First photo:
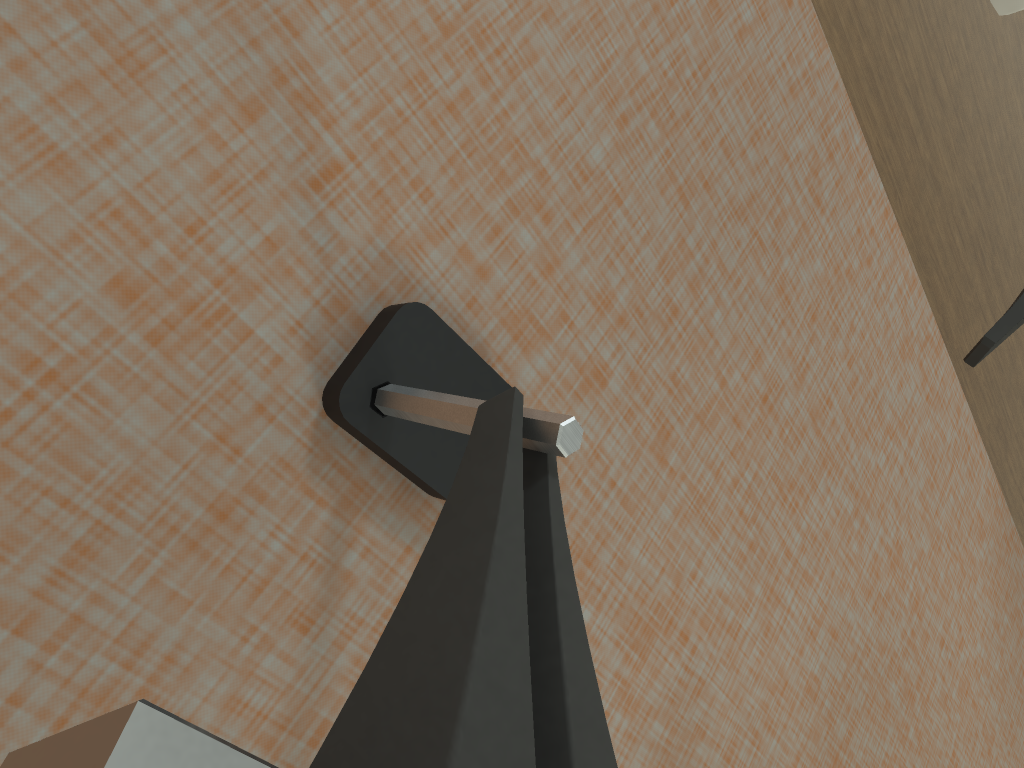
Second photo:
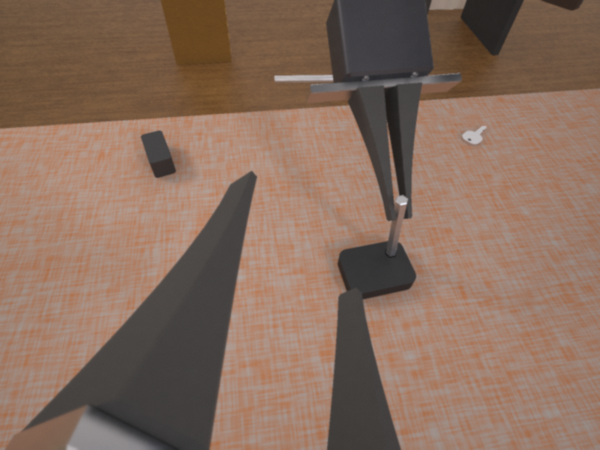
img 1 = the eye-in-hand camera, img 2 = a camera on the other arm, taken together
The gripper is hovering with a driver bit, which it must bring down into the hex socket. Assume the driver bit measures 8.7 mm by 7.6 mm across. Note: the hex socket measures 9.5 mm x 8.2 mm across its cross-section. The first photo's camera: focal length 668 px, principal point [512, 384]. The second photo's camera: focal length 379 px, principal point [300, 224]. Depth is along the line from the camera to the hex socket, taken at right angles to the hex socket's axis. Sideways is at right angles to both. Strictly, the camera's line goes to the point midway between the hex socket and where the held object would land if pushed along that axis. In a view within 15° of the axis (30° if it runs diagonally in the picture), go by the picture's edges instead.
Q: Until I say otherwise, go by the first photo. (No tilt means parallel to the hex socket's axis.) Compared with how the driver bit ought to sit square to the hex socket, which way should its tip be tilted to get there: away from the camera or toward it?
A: Away from the camera
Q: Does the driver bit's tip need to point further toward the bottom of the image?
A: Yes
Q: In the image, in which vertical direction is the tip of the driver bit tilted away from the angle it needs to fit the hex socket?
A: Up
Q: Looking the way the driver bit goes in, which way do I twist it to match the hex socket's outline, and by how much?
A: Counterclockwise, 4°
